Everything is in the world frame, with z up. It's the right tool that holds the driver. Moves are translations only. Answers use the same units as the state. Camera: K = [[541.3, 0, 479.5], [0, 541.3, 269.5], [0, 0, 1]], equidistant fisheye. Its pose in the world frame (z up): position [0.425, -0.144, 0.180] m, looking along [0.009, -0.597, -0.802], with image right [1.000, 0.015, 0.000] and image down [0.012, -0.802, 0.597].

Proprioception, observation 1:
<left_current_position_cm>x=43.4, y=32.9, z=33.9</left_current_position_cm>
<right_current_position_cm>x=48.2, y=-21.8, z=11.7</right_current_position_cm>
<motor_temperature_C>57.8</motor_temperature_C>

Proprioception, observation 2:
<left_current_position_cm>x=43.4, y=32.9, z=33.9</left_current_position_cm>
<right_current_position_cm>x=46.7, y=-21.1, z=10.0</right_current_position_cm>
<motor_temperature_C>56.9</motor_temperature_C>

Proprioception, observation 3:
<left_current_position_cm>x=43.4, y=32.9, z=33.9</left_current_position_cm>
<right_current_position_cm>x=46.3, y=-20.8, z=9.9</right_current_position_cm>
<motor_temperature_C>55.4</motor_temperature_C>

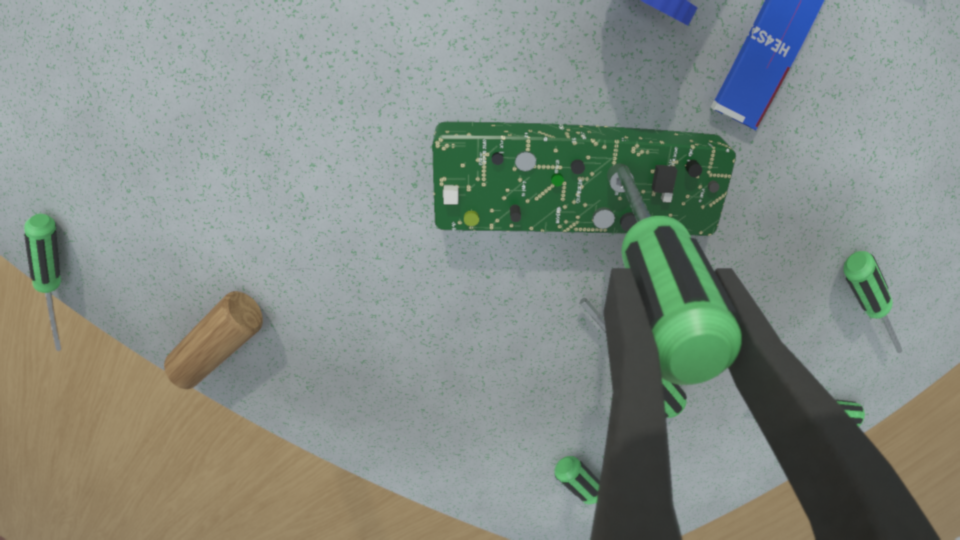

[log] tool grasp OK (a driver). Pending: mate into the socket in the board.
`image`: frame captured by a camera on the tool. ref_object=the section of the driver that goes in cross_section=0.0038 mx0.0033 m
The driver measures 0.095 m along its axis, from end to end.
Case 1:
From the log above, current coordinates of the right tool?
x=46.3, y=-20.8, z=9.9

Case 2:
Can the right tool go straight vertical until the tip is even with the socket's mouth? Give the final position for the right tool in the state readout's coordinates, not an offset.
x=46.3, y=-20.8, z=9.1

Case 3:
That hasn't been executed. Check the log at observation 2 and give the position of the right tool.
x=46.7, y=-21.1, z=10.0
